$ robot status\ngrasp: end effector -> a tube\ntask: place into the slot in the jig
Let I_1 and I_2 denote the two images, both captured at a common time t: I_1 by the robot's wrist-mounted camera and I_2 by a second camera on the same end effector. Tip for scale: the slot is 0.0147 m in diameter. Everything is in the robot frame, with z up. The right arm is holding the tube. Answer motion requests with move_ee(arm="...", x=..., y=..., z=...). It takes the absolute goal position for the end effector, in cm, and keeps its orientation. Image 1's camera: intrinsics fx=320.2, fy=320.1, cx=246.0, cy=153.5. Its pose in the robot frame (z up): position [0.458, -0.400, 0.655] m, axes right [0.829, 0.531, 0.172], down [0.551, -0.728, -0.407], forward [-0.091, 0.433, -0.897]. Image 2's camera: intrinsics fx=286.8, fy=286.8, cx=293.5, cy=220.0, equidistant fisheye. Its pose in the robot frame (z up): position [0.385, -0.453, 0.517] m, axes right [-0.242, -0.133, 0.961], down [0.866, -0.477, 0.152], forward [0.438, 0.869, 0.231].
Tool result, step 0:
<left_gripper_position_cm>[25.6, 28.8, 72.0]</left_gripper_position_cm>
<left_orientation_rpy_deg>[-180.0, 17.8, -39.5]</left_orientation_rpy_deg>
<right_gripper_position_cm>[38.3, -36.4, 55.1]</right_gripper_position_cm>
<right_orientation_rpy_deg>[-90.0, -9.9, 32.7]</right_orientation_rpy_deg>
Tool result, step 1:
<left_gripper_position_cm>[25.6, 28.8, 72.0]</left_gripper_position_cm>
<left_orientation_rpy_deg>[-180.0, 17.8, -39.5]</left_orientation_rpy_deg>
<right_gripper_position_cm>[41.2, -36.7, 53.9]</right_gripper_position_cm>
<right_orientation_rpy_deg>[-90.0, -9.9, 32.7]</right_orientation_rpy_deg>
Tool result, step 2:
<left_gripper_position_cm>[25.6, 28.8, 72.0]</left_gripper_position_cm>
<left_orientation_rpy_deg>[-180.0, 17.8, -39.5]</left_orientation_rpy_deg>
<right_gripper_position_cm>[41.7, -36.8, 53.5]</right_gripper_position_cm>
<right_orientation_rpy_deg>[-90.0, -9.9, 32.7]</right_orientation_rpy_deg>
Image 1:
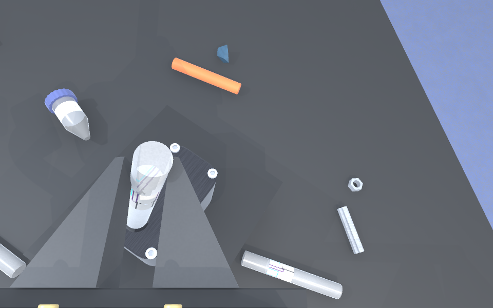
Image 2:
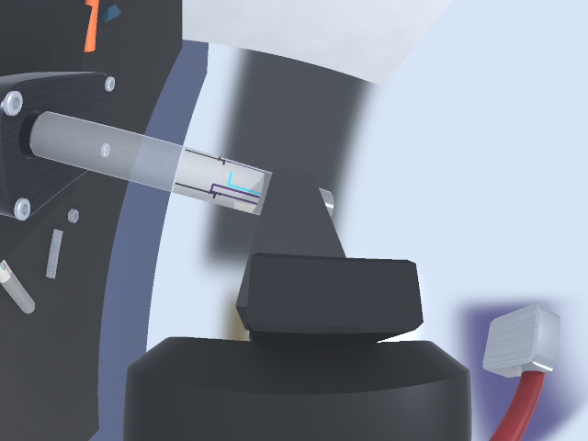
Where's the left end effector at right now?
[25.6, 28.8, 72.0]

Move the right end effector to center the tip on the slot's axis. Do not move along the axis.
move_ee(arm="right", x=41.7, y=-36.9, z=53.5)

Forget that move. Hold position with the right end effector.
move_ee(arm="right", x=41.7, y=-36.8, z=53.5)
